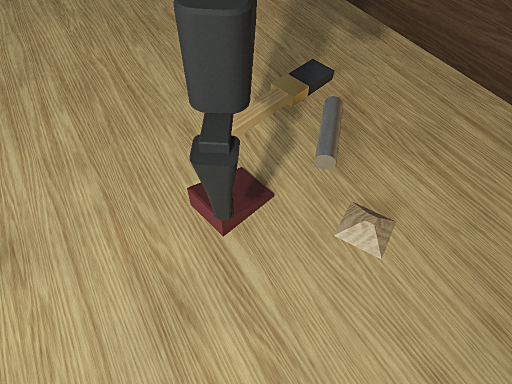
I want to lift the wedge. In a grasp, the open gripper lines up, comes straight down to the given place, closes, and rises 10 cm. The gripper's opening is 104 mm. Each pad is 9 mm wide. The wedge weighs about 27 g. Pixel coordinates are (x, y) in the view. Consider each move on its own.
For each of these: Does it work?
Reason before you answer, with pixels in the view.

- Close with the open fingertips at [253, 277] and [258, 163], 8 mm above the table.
Way in: clear.
The fingers overlap it by 4 mm from their tips.
They meet a corner or a slope.
That's too steep for friction to hold.
Answer: No

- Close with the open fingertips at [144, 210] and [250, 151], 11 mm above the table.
Way in: clear.
Between the pads: nothing. They close 2 mm to the side of it.
Answer: No
